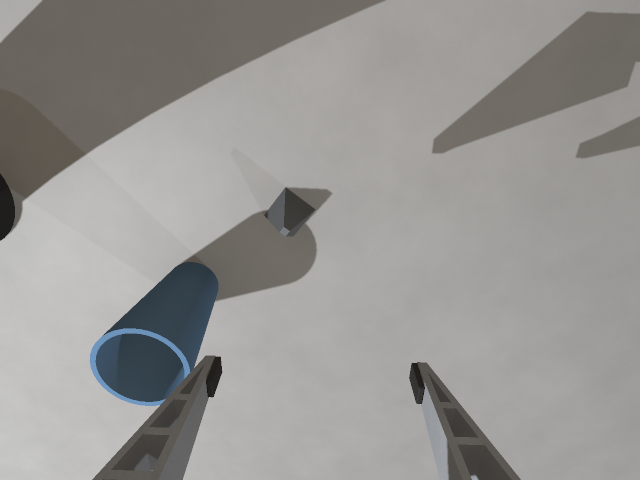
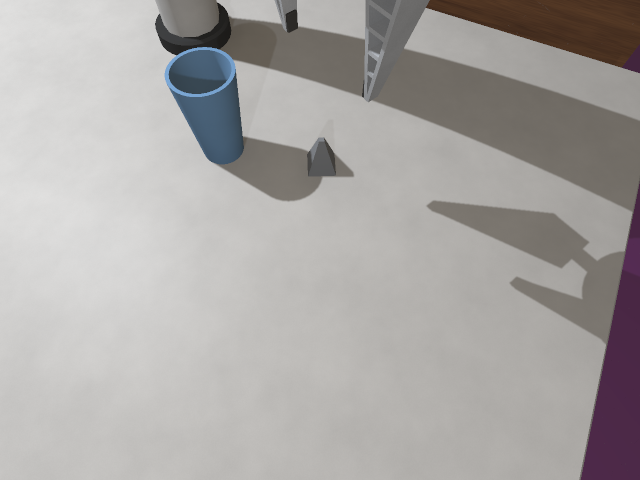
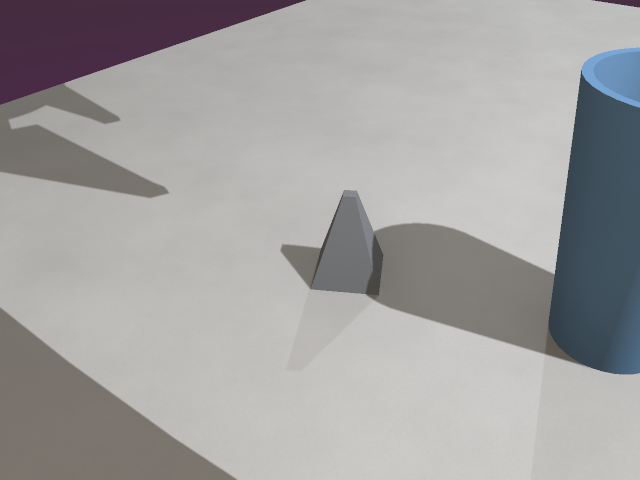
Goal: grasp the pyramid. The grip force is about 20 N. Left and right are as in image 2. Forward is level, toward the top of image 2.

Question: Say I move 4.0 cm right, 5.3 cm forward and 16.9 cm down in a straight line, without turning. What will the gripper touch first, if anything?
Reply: The table
